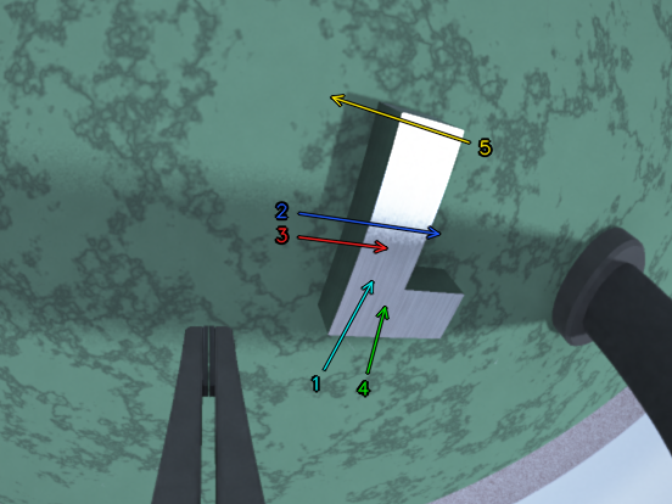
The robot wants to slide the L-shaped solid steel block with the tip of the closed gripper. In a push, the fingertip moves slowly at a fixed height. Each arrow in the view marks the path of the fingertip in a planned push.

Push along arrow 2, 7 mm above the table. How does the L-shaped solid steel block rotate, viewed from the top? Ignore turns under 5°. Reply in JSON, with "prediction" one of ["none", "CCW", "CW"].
{"prediction": "CW"}

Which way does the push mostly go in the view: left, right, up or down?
right

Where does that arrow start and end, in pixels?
From [299, 213] to [438, 233]
